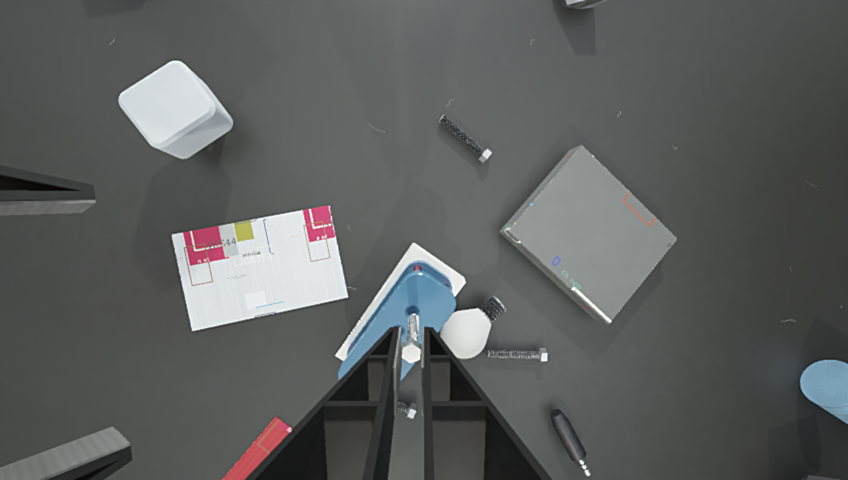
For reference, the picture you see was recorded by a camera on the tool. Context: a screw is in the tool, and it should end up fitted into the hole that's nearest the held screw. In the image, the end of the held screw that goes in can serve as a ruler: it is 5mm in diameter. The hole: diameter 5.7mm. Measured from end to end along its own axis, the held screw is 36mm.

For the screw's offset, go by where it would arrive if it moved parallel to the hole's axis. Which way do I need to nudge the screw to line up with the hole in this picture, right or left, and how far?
Left, 1 mm
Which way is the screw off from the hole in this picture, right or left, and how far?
Right, 1 mm
